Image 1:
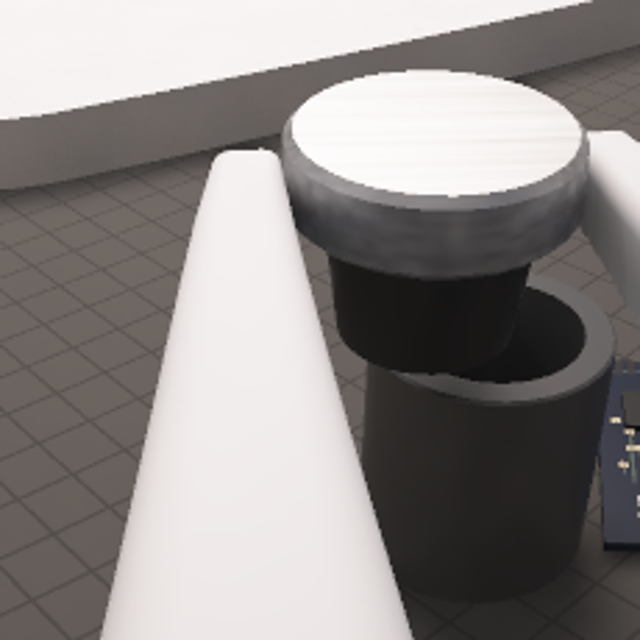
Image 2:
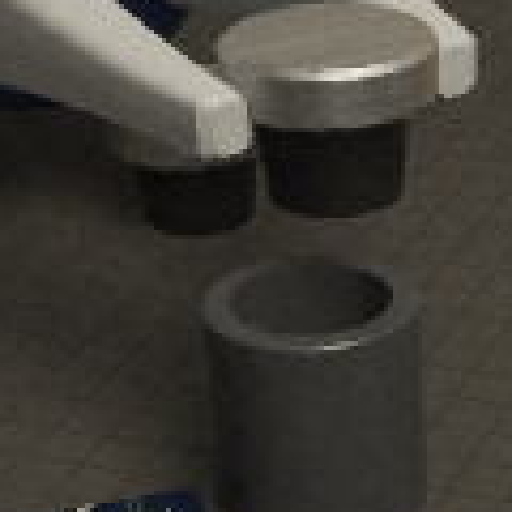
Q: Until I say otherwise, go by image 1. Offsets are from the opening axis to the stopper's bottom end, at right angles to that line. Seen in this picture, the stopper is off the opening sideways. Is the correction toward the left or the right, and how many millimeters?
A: Toward the right, 8.1 mm
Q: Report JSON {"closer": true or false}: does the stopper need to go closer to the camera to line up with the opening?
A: {"closer": false}
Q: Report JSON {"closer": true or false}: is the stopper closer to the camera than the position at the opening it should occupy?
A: {"closer": true}
